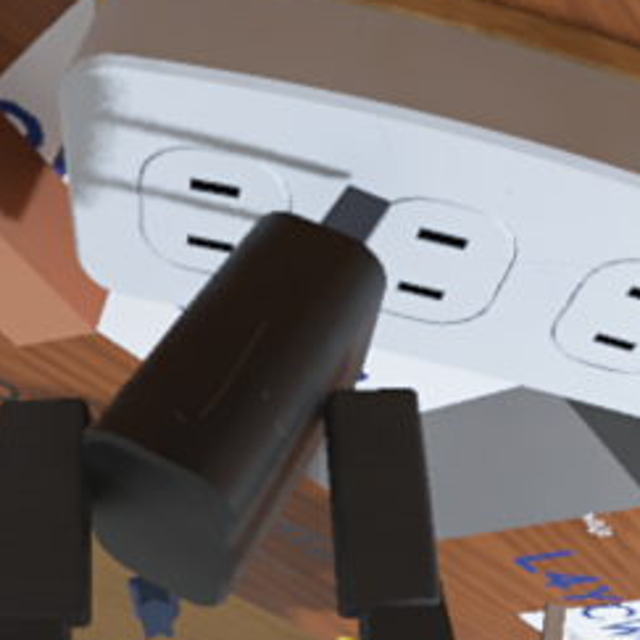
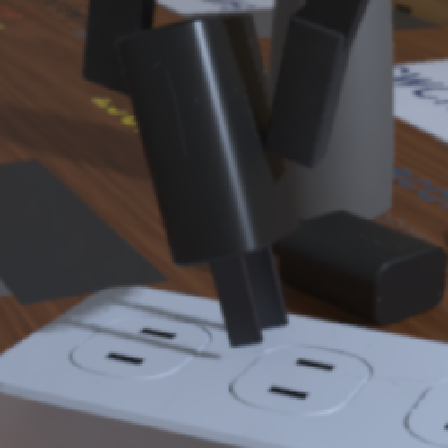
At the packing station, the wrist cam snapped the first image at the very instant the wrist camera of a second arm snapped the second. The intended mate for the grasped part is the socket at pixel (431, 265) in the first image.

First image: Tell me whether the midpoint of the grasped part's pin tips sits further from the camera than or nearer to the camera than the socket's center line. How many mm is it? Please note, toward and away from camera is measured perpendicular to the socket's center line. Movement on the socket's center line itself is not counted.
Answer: 9.2 mm nearer

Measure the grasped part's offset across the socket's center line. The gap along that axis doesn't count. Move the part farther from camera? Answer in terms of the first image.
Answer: Yes

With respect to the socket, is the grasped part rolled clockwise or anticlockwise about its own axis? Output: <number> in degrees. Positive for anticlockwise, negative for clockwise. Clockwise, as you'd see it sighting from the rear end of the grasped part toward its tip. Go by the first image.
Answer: 3

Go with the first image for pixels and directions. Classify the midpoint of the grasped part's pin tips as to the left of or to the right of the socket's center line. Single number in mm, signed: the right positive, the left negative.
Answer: -10.4

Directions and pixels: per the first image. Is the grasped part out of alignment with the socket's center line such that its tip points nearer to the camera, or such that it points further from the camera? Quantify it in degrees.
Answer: 9 degrees further

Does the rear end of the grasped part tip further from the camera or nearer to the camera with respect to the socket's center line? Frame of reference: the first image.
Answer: Nearer
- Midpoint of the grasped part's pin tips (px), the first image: [362, 230]
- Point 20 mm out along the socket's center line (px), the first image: [420, 378]
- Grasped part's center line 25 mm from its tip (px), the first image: [282, 345]
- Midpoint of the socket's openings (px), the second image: [301, 378]
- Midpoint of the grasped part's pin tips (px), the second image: [260, 336]
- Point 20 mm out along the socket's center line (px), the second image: [303, 272]
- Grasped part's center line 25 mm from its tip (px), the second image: [227, 201]
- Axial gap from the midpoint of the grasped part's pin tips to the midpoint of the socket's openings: 3.0 mm
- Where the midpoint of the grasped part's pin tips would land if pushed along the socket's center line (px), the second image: [260, 351]
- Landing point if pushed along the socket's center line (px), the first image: [364, 214]

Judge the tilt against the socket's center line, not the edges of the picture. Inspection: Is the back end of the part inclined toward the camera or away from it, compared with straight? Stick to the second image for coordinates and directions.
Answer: The back end is inclined 13° away from the camera.

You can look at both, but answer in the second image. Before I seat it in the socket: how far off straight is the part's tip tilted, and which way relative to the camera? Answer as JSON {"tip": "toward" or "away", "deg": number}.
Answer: {"tip": "toward", "deg": 13}
